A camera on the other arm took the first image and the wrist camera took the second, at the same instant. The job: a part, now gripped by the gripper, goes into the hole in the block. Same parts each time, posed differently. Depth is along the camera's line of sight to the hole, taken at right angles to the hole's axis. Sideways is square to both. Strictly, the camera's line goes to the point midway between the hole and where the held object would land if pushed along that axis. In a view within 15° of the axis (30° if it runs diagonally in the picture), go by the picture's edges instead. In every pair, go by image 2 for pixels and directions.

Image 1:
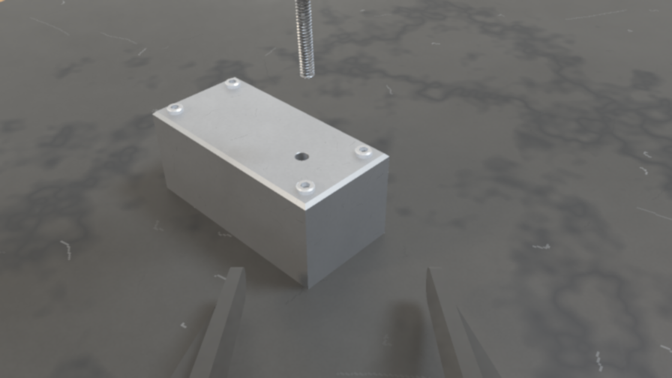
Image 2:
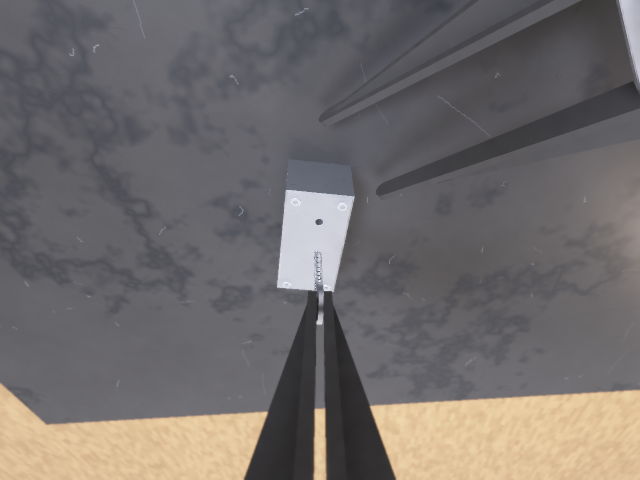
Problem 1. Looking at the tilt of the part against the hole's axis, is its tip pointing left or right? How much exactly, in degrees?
1° left

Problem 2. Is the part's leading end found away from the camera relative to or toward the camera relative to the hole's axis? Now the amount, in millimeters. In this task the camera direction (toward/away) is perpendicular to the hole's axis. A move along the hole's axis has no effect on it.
2.2 mm toward
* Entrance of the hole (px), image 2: (319, 222)
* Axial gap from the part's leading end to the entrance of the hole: 27.0 mm

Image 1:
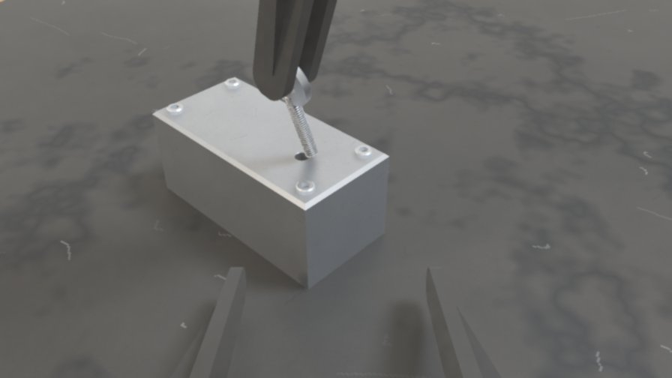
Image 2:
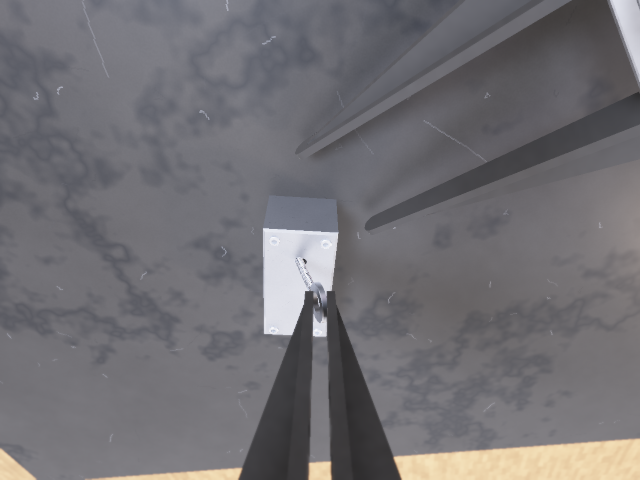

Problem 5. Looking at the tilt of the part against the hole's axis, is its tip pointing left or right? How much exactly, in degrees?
19° left

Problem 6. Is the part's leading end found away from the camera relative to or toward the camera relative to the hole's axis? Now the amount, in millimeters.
2.1 mm toward
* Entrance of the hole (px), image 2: (302, 262)
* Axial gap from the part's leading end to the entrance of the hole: 1.3 mm

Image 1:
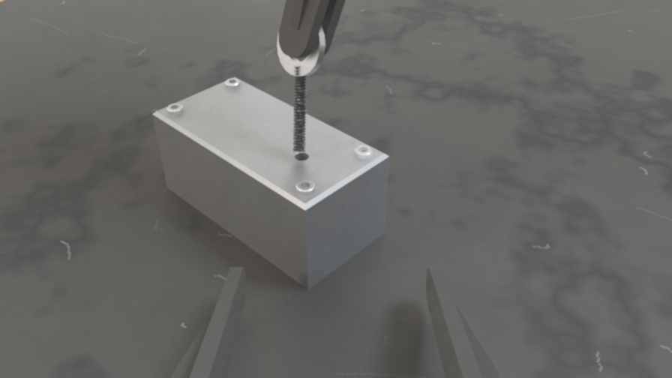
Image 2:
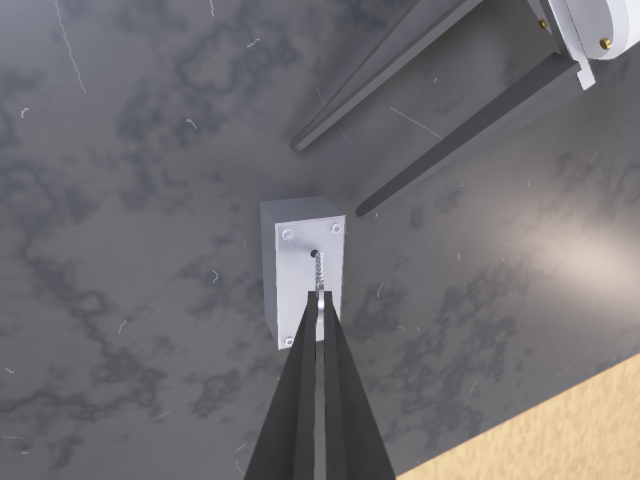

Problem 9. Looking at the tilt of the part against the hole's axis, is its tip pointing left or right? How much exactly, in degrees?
25° right
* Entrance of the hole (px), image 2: (314, 253)
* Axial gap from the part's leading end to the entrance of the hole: 2.6 mm

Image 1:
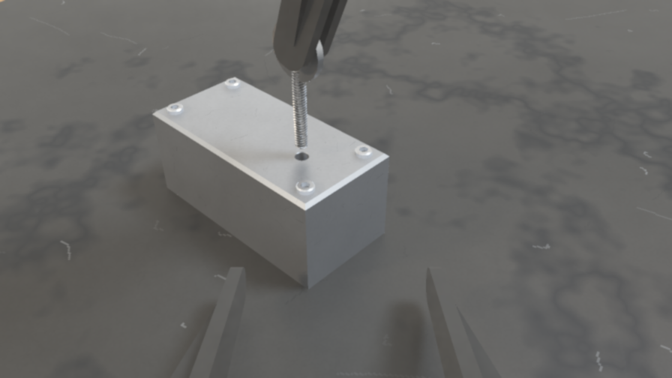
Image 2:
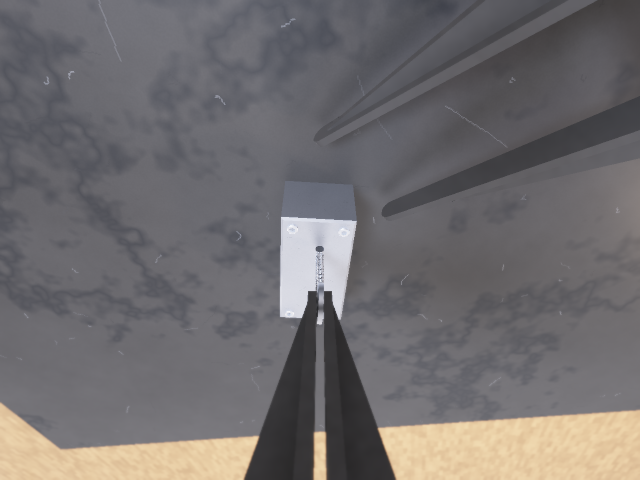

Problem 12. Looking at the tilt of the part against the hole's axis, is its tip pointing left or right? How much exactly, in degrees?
0°

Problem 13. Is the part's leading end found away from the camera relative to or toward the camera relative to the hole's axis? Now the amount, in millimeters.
0.0 mm
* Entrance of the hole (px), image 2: (319, 249)
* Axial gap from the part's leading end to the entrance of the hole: 3.8 mm

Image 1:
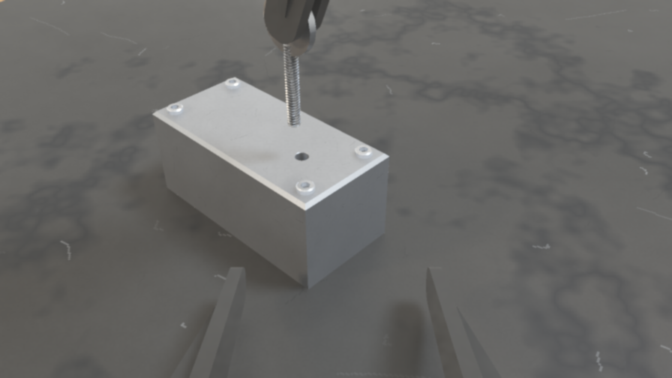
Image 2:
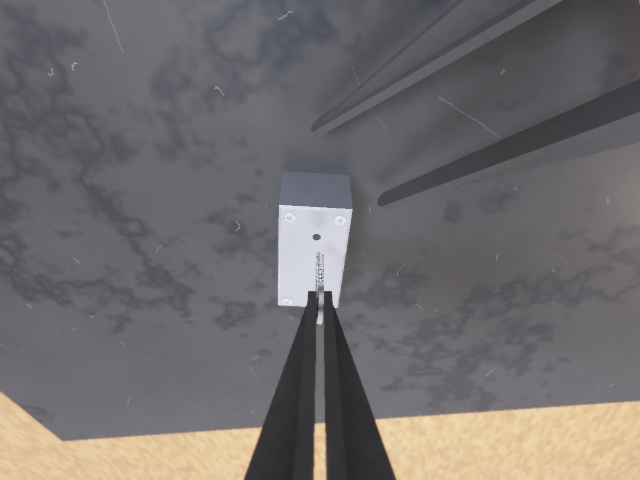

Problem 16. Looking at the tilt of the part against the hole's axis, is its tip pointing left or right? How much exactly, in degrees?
0°

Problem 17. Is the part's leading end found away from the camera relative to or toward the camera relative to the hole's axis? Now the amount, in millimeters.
1.1 mm away
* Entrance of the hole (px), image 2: (316, 237)
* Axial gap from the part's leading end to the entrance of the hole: 11.6 mm

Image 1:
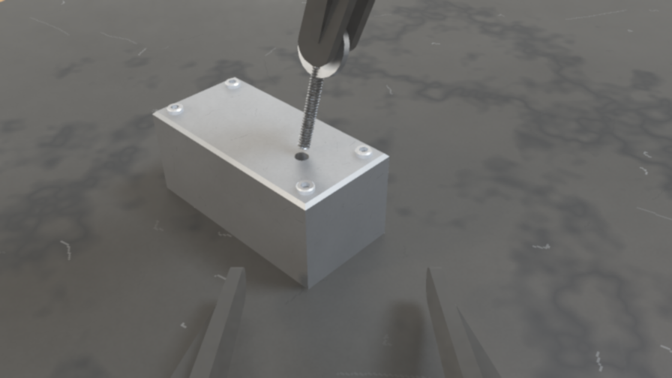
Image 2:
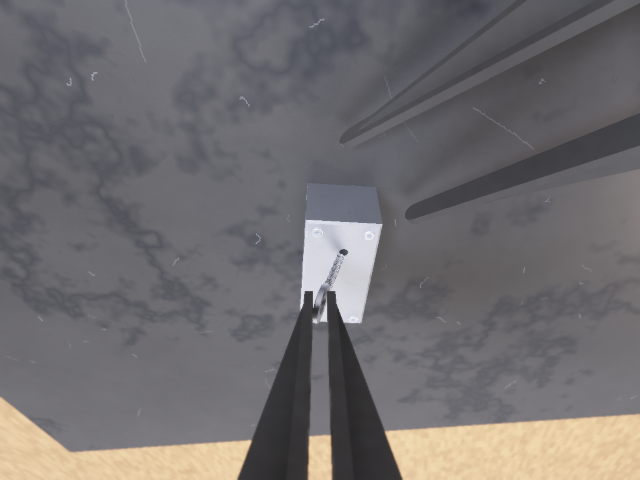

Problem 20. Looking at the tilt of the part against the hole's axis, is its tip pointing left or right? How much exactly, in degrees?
18° right

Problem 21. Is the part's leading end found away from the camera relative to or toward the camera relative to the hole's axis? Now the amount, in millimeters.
0.5 mm away
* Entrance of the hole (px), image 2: (343, 252)
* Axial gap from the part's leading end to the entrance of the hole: 2.1 mm
